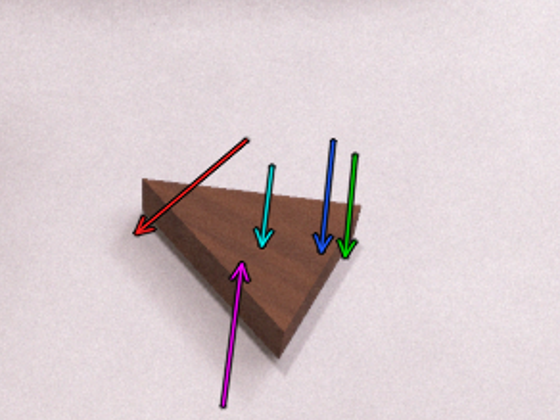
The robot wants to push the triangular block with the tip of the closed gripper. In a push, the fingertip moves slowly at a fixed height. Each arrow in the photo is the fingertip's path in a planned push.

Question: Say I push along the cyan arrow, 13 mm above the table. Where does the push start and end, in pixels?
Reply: From (271, 166) to (262, 245)

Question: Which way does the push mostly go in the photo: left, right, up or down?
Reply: down

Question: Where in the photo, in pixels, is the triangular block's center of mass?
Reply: (259, 252)

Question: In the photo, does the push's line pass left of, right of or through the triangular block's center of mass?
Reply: Through it

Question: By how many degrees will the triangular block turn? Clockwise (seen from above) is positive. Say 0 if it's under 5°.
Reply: 0
